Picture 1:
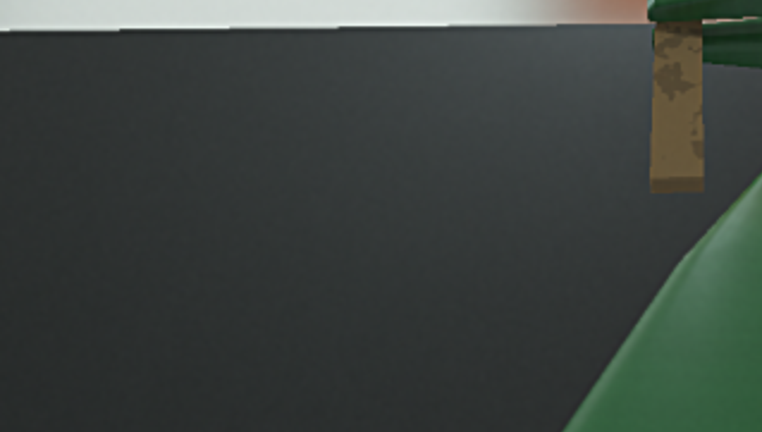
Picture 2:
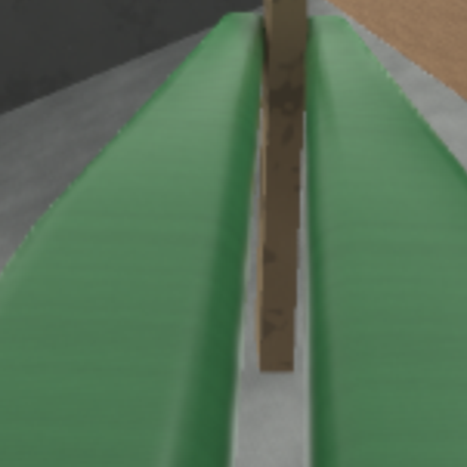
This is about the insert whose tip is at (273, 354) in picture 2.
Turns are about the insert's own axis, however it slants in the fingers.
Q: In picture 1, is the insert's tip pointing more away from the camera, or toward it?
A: toward
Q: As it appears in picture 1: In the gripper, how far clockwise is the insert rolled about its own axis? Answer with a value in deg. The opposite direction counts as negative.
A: 5.4
